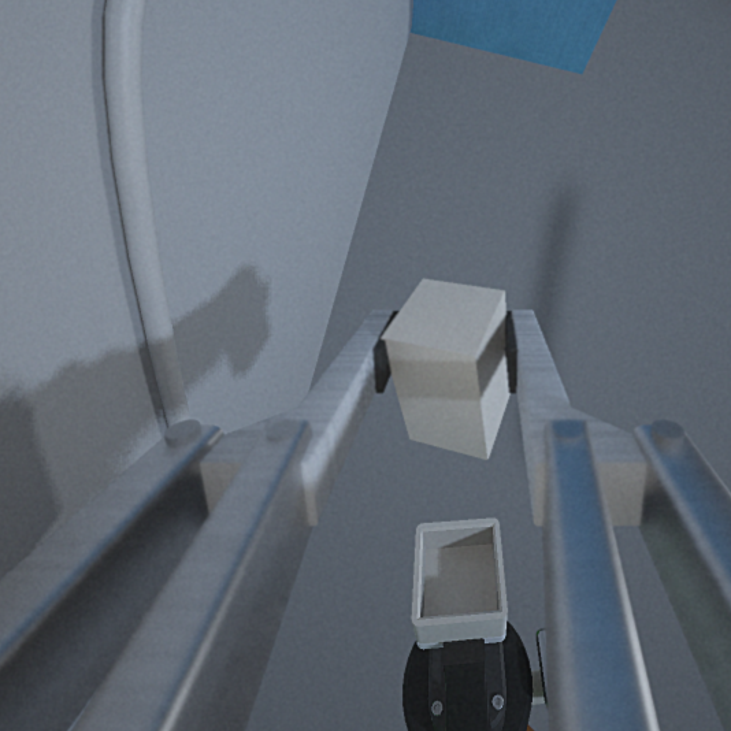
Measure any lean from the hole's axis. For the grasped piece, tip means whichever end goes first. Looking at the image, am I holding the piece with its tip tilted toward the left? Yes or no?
No
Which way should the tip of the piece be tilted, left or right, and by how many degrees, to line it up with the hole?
Left, 4 degrees
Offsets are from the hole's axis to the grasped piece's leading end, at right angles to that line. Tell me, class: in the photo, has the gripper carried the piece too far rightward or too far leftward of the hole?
It has carried it too far rightward.
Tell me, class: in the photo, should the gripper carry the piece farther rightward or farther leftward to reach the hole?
It should carry it farther leftward.
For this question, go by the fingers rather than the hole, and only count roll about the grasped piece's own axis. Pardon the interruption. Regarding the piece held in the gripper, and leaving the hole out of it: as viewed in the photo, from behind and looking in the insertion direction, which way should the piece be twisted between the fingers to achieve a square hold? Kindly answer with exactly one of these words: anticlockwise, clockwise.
anticlockwise
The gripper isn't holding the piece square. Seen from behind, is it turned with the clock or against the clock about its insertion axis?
It's turned with the clock.
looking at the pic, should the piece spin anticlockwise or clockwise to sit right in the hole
anticlockwise
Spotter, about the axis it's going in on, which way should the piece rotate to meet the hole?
Counterclockwise
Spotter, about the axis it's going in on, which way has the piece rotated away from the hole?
Clockwise
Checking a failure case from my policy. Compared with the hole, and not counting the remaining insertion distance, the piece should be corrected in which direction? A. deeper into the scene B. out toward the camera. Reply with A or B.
B
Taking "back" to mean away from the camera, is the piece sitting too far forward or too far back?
too far back
